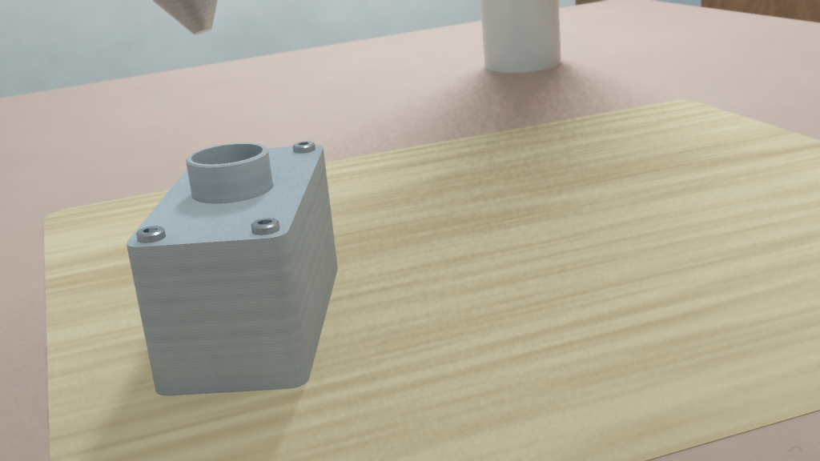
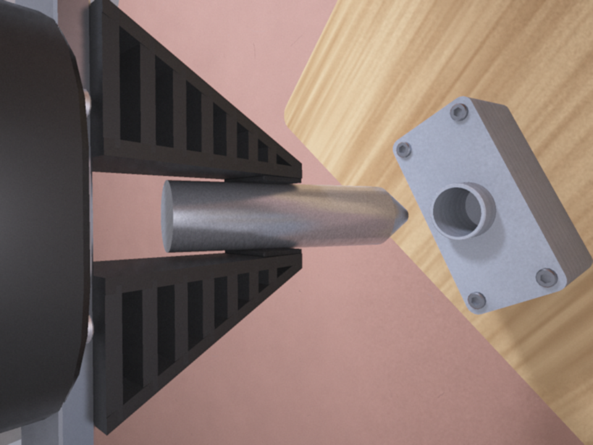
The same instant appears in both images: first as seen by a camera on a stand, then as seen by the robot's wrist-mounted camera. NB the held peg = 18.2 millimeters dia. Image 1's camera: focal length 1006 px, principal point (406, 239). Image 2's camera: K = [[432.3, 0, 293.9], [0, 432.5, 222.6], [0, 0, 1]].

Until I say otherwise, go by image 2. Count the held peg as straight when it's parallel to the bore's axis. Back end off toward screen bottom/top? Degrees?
Toward screen top, 8°
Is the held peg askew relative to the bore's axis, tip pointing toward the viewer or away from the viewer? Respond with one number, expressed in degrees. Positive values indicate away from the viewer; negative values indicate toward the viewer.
-18
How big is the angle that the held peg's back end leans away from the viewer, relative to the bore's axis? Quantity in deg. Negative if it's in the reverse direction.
+18
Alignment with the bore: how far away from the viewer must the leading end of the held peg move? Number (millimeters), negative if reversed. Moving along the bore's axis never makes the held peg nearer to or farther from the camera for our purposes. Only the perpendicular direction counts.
-2.8
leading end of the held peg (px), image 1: (202, 31)
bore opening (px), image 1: (227, 153)
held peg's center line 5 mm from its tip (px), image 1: (195, 12)
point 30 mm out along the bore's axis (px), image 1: (209, 38)
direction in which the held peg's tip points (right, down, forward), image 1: [0.33, 0.94, 0.11]
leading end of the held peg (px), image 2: (403, 215)
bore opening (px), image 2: (456, 212)
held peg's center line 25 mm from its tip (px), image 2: (338, 215)
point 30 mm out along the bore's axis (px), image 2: (414, 220)
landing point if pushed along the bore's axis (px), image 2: (447, 207)
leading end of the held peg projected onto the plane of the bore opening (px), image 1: (221, 151)
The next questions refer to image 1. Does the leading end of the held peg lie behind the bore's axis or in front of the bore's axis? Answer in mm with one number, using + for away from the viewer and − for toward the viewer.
+3.4
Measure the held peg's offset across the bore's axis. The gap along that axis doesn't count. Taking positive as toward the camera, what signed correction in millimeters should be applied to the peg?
+3.4 mm
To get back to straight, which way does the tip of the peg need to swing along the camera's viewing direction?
Away from the camera
